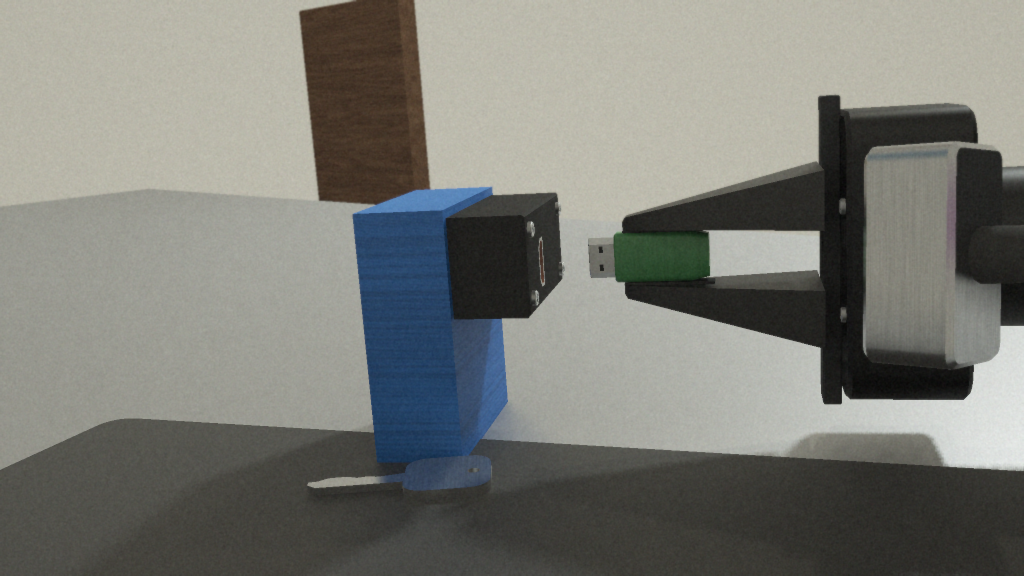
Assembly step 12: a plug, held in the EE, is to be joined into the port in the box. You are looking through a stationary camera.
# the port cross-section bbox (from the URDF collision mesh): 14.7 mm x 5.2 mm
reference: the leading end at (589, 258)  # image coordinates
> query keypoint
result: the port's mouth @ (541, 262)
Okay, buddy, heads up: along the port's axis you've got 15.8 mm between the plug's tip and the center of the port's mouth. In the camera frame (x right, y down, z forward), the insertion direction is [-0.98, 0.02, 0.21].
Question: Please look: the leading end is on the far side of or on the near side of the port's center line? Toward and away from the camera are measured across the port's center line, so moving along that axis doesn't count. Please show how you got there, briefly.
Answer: Leading end at (589, 258), port at (541, 262)
Gap along the axis ≈ 15.8 mm
Pushed straight in, it lands at (544, 259)
Its miss has a component of 3.6 px to the far side
Scale that way ≈ 0.56 px/mm
Offset = 3.6 / 0.56 = 6.4 mm
=> Far side
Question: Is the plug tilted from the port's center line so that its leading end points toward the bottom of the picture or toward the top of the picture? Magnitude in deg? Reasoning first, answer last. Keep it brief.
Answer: Leading end at (589, 258)
30 mm back along its center line: (677, 254)
If it were straight, that would be at (677, 255)
The difference has a component of 0.6 px toward the top of the picture
At about 2.95 px/mm, that's 0.6 / 2.95 = 0.2 mm
Its back end leans asin(0.2 / 30) = 0° that way
=> 0°
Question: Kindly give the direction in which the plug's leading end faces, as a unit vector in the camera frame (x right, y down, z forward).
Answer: [-0.98, 0.03, 0.21]
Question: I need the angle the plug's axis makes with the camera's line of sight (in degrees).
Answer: 82°
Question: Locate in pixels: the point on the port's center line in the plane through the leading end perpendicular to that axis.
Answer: (587, 260)
